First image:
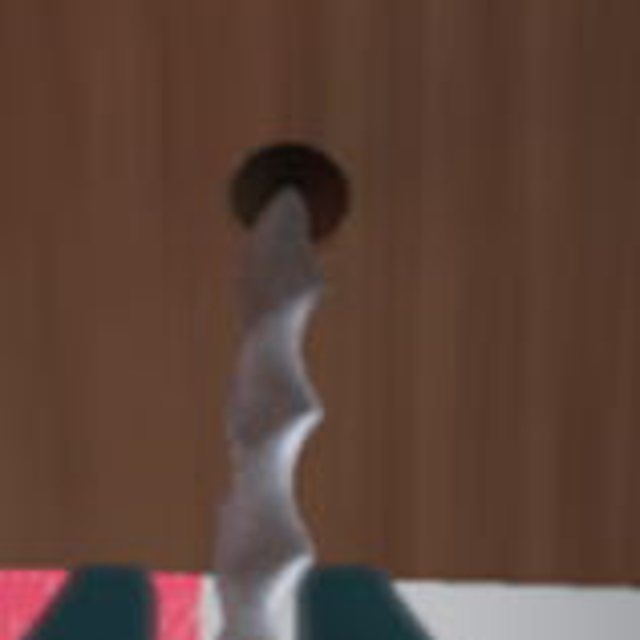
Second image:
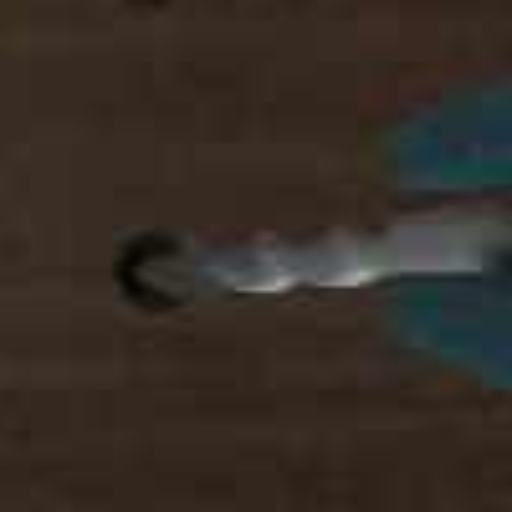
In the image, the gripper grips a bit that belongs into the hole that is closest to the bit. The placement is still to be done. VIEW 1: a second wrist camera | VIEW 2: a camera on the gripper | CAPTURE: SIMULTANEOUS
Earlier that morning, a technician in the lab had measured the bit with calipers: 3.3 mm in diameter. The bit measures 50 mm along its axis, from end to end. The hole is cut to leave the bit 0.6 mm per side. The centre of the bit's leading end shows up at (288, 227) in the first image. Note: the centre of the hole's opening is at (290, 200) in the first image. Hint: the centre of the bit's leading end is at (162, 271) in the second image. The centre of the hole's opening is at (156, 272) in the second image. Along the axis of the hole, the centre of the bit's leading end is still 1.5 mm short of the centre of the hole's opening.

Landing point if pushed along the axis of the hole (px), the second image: (151, 272)
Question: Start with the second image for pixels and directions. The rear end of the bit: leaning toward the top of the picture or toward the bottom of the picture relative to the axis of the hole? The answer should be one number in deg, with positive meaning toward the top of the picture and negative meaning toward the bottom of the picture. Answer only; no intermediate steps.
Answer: 0
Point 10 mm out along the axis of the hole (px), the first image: (277, 340)
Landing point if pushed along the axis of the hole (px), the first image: (290, 207)
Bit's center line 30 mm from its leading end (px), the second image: (436, 244)
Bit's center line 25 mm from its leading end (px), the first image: (257, 627)
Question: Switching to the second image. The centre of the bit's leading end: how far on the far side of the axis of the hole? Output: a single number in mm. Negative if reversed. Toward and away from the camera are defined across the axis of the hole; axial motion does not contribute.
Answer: 0
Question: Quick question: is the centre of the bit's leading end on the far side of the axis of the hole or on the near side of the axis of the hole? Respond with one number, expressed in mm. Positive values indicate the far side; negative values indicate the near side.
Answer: 0
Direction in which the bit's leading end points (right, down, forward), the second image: [-0.36, 0.05, 0.93]
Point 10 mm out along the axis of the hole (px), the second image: (236, 263)
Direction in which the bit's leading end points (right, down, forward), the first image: [0.05, -0.37, 0.93]
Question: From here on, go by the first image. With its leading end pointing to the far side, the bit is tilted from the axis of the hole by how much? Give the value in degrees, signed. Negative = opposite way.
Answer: 0
